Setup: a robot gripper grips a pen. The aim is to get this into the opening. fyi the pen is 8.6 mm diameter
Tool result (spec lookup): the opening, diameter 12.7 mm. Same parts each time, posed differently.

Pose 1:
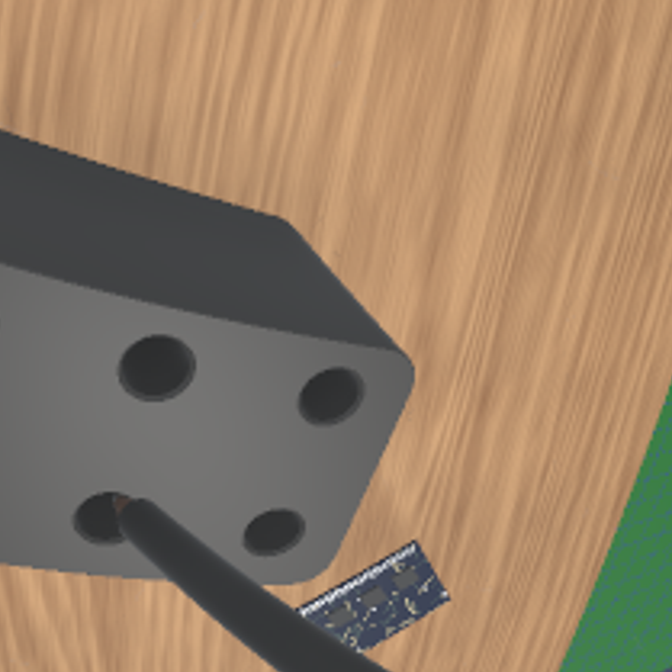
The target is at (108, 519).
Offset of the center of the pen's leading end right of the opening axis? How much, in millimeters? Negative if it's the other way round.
2.5
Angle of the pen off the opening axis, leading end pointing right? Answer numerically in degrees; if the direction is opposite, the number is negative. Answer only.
-14.2

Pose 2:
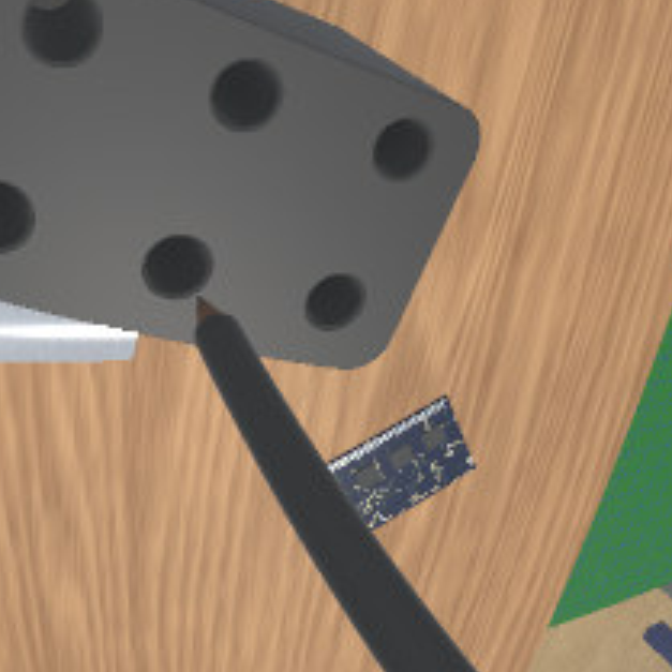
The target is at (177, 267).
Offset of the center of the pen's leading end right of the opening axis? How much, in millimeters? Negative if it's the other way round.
1.0
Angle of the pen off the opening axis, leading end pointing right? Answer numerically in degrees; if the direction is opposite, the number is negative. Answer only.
0.0

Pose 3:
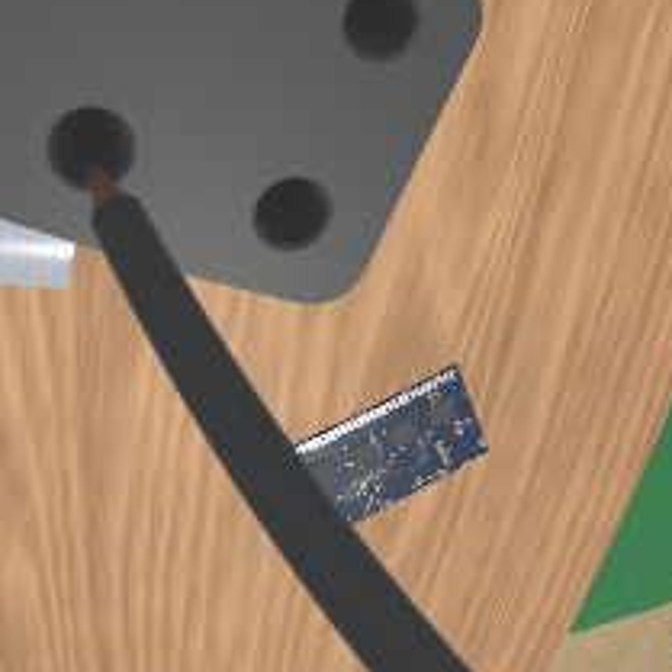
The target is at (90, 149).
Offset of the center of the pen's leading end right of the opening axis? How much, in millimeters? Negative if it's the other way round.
-0.4
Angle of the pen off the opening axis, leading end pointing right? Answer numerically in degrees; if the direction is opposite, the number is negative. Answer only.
-13.0

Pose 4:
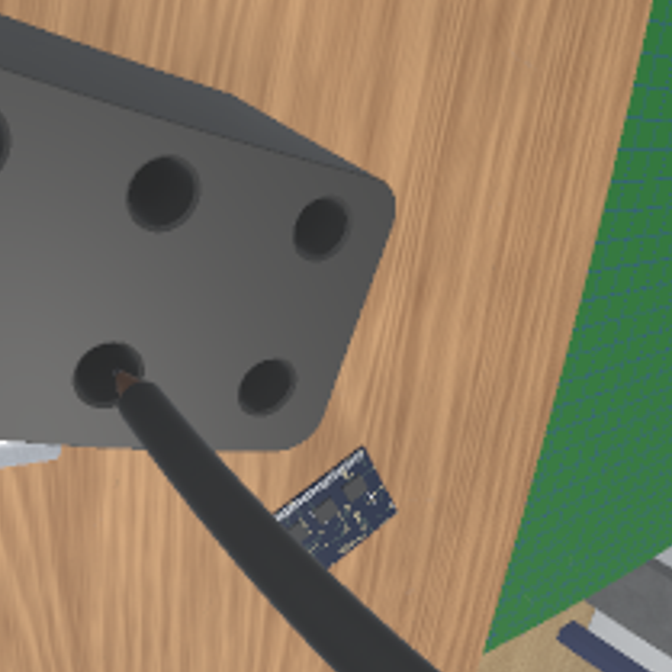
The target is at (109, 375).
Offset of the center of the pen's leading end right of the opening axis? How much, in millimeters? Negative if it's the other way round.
1.8

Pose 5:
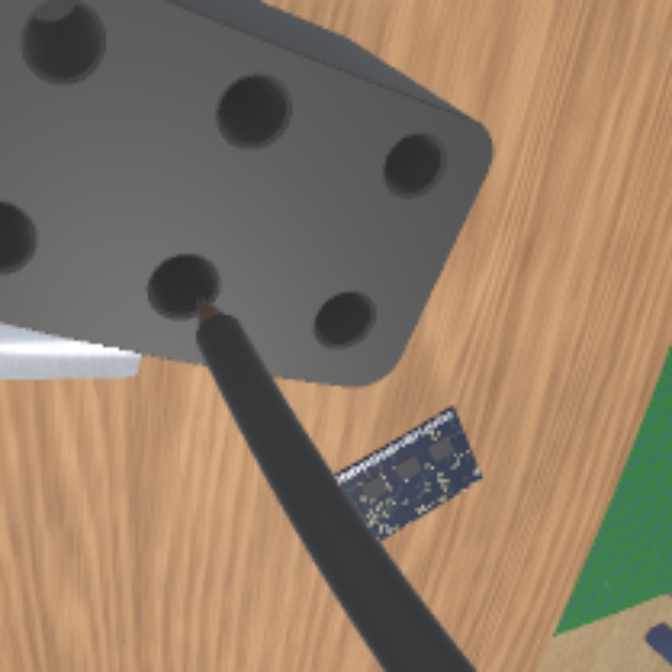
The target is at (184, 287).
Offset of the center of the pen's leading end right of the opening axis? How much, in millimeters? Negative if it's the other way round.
1.9
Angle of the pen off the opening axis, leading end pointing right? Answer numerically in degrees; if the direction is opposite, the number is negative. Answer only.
0.1

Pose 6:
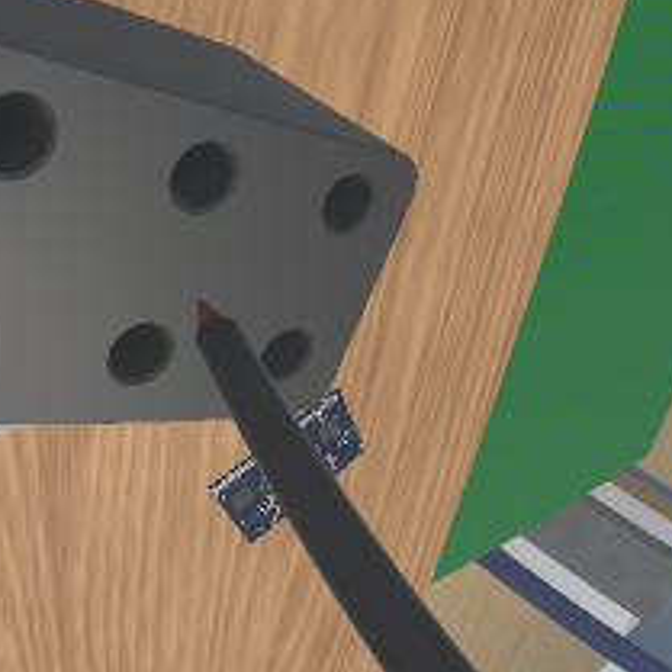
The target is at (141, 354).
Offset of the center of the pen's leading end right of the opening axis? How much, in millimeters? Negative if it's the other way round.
15.1
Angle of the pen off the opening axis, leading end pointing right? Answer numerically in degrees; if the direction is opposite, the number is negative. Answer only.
10.4
